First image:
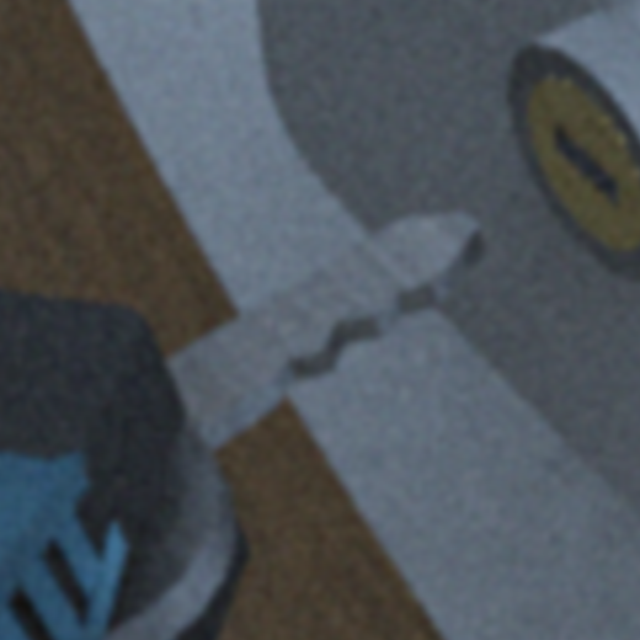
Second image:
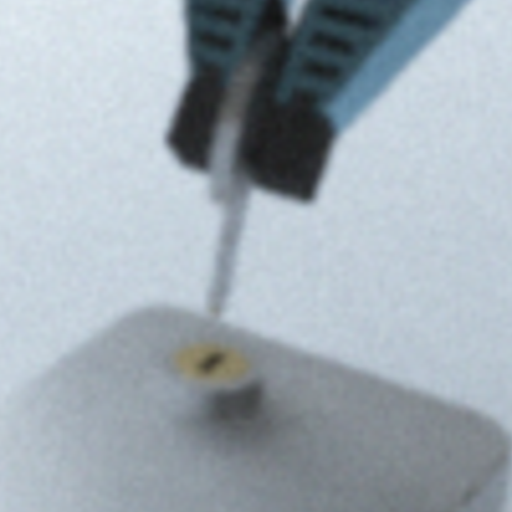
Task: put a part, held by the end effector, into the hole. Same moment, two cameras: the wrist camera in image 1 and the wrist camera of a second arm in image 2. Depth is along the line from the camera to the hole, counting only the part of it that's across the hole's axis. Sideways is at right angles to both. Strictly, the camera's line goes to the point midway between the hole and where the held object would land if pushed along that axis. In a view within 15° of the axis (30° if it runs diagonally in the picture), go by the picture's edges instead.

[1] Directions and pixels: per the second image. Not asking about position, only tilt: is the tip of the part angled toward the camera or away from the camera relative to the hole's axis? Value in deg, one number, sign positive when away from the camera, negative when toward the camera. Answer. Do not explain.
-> 3
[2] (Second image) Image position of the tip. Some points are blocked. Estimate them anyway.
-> (216,312)
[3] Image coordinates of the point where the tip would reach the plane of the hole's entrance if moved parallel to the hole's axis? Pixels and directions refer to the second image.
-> (212,362)
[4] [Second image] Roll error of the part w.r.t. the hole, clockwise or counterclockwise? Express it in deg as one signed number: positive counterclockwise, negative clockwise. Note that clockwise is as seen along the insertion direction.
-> 10
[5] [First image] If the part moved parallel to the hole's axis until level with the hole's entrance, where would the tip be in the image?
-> (587,167)
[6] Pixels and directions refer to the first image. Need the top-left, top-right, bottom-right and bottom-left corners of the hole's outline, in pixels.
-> (555,121), (620,182), (619,209), (554,148)
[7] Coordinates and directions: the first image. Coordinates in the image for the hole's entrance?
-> (586,165)
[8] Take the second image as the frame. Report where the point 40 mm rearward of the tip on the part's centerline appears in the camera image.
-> (259,85)
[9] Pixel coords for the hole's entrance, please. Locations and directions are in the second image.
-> (211,362)
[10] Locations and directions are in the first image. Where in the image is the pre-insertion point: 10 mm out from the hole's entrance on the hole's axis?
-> (461,233)
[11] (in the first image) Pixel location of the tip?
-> (472,230)
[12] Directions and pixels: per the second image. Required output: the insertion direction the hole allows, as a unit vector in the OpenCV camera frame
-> [-0.02, 0.90, 0.44]
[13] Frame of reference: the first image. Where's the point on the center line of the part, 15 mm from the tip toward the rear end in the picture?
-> (273,353)
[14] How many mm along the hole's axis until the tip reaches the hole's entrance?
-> 9.2 mm
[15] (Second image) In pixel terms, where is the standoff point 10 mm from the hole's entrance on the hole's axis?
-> (215,307)
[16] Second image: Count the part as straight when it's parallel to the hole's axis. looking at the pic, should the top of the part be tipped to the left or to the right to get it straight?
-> left
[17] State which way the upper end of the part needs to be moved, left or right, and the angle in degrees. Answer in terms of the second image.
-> Left, 5 degrees
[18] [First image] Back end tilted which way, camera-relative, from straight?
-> Away from the camera.
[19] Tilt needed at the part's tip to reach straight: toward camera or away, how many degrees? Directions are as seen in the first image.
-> Away, 5°
